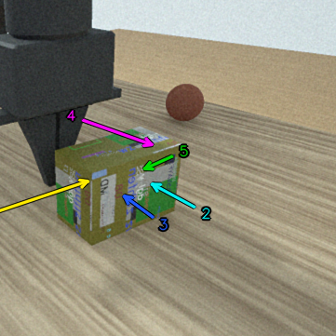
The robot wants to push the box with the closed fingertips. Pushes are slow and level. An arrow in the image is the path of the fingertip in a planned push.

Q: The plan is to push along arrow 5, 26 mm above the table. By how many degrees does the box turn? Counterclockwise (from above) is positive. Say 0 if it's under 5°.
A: 0
